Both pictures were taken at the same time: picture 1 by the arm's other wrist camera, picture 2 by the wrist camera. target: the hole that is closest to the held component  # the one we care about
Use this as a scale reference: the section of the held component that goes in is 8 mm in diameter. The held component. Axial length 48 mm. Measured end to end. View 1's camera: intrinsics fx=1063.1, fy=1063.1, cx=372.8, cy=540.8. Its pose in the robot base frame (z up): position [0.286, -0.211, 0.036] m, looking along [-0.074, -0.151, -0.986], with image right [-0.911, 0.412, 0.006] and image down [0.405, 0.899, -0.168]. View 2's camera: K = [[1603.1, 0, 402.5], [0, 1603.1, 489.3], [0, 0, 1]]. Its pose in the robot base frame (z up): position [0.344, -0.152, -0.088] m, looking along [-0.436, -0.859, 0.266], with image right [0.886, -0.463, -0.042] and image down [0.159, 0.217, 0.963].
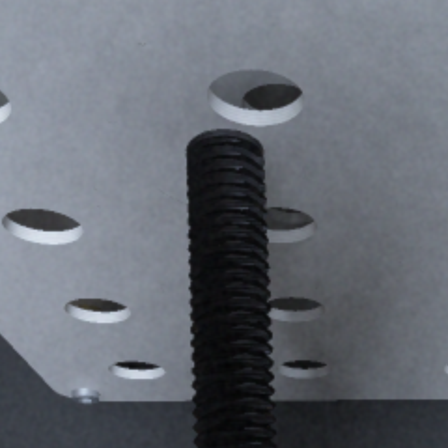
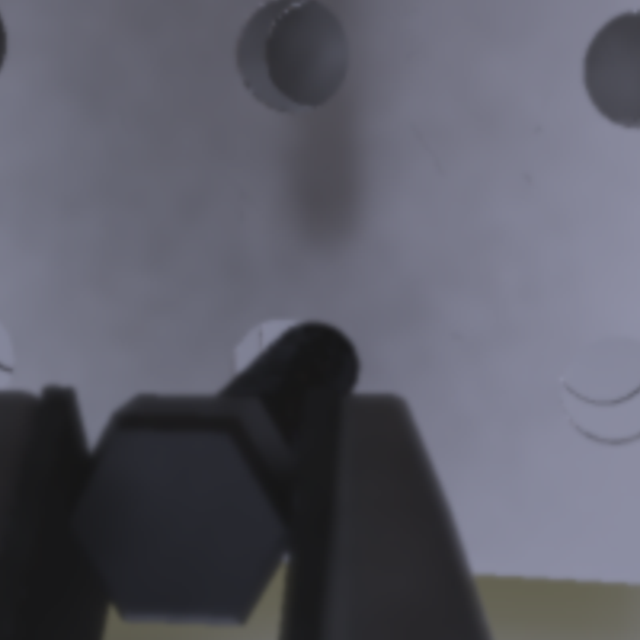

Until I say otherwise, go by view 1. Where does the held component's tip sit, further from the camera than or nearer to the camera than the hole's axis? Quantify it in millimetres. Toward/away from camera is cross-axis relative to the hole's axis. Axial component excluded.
further, 2 mm
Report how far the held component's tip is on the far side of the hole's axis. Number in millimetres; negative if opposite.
2
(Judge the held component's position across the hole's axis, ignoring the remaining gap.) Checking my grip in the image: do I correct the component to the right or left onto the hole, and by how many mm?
Right, 3 mm
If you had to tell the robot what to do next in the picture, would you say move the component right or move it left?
I'd say move it right.
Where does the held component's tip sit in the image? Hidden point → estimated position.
[225, 148]
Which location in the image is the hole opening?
[255, 98]
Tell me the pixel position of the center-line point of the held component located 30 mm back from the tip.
[235, 440]
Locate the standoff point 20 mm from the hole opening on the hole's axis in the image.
[253, 290]
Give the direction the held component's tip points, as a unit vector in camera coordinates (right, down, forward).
[-0.06, -0.98, 0.17]
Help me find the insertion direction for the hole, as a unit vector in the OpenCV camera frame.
[-0.01, -0.99, 0.17]
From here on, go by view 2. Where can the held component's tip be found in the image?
[315, 365]
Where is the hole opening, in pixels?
[285, 372]
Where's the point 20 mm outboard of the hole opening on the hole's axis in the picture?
[249, 423]
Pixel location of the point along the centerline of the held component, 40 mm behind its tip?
[208, 487]
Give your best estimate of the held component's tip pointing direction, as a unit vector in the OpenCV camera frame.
[0.11, -0.26, 0.96]
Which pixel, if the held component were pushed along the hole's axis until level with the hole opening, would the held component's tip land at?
[321, 356]
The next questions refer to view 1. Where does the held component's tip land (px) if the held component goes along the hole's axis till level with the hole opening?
[225, 108]
